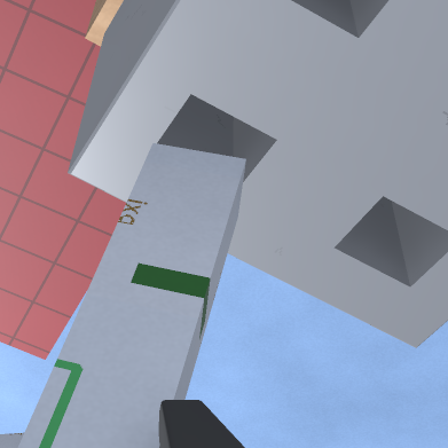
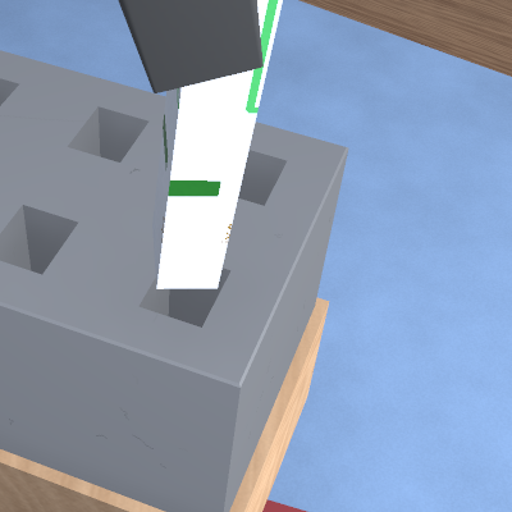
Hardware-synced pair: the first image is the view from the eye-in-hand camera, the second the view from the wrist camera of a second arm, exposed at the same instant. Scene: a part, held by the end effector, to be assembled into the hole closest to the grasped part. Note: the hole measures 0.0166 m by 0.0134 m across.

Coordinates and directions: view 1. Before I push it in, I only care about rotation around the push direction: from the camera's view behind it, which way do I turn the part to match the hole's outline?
Clockwise
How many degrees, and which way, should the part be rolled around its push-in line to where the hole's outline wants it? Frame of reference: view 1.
27° clockwise.
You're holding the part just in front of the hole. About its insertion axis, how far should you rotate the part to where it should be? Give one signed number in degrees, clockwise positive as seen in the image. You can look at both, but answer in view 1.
+27°
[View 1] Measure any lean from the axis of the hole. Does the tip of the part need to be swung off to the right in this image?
No.
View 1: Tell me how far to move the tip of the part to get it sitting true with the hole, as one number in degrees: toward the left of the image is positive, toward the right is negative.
10°
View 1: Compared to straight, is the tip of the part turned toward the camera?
Yes
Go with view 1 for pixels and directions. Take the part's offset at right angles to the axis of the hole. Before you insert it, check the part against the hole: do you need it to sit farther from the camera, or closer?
Farther
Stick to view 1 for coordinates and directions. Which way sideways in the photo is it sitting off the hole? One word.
left
